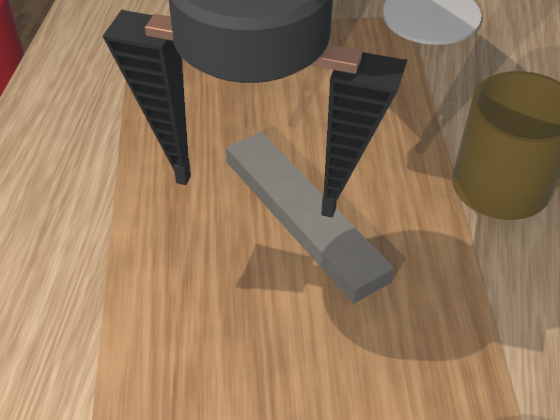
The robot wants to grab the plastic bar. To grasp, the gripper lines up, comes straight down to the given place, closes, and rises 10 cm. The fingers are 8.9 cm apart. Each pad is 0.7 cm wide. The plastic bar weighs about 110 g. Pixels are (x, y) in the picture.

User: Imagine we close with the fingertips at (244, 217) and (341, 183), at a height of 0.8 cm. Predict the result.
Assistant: It's held firmly, and lifts cleanly.
